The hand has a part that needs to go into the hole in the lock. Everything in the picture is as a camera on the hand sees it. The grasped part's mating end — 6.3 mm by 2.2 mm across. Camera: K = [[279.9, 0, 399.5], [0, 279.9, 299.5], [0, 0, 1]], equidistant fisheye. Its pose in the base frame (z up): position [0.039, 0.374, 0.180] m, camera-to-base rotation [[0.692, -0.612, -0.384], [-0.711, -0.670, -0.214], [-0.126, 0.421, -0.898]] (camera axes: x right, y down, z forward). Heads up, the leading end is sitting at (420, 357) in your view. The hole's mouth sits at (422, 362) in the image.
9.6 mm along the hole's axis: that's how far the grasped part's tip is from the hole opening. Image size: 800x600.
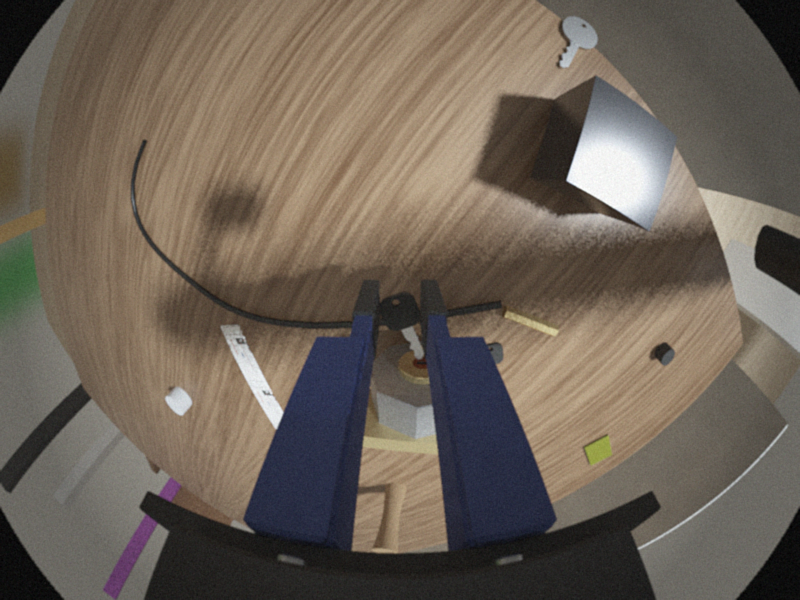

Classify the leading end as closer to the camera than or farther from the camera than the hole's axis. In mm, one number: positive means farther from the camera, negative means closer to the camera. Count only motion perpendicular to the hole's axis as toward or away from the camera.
-7.4
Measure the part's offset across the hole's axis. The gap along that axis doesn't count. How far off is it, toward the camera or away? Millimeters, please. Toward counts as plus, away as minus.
+7.4 mm
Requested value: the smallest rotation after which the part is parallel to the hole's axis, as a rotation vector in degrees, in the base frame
[-1, 1, -22]
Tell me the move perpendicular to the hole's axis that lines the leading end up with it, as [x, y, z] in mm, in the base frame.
[0.9, -0.9, -7.5]
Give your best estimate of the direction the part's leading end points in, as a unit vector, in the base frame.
[-0.41, -0.91, -0.02]
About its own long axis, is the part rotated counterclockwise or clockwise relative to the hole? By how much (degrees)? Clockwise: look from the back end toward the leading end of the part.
Unclear from this view: probably between 7.0° clockwise and 31.0° counterclockwise. I'd look again from closer, or from another side.
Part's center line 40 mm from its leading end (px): (393, 297)
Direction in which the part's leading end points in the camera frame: [0.37, 0.85, 0.37]
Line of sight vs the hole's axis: 52.1°
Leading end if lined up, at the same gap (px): (423, 350)
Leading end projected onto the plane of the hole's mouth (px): (419, 370)
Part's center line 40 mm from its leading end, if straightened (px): (422, 293)
